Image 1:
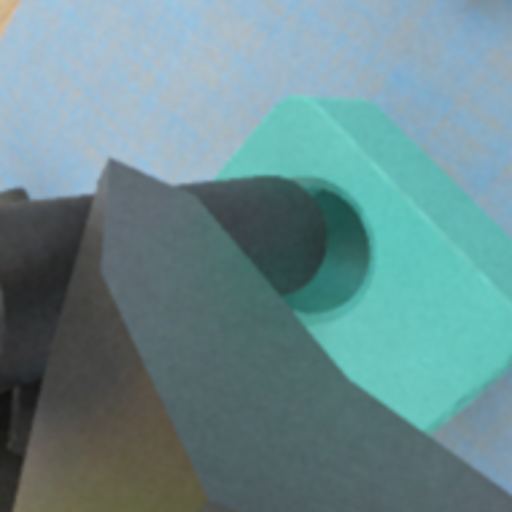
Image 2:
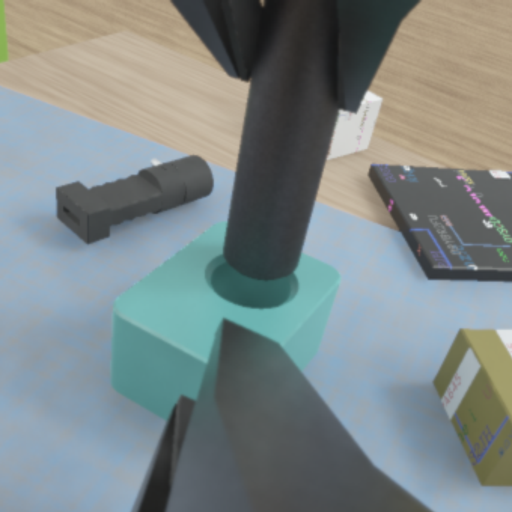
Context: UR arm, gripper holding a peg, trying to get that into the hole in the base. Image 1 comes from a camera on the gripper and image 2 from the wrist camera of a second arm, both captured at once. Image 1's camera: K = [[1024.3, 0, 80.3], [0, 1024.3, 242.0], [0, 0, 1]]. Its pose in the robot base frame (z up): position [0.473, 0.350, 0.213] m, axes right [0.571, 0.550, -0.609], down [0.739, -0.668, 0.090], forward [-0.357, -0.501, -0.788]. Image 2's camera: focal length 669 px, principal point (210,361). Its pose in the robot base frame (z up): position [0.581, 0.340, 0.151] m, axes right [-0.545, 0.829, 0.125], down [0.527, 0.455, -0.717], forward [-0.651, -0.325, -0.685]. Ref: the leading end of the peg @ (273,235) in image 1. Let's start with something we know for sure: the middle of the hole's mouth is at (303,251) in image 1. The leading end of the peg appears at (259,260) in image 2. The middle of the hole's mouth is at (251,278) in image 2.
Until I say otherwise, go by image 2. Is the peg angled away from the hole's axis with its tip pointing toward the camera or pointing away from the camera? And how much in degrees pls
Away, 2 deg
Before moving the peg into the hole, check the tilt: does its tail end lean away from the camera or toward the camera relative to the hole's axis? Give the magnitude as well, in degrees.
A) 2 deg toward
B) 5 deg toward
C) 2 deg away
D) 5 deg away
A
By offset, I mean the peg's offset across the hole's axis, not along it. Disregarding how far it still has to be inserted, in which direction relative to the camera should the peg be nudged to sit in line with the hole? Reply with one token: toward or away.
toward
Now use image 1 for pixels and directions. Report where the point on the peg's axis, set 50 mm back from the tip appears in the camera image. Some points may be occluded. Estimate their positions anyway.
(132,266)
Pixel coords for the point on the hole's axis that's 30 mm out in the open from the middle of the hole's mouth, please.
(226,268)
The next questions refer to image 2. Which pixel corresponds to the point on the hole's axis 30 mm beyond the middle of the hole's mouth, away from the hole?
(270,190)
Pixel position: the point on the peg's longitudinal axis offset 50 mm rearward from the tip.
(293,102)
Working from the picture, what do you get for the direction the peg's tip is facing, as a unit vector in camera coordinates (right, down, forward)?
[-0.12, 0.70, 0.71]
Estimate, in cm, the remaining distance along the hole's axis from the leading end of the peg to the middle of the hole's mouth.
0.32 cm
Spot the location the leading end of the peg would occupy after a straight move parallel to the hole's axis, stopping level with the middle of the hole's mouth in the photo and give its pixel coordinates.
(257,268)
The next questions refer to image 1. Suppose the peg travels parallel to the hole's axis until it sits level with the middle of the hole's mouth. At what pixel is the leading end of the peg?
(281,233)
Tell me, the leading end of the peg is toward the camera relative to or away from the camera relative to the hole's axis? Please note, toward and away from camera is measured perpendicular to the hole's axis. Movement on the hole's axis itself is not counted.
Away
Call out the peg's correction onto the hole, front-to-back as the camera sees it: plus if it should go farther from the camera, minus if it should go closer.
-3.9 mm
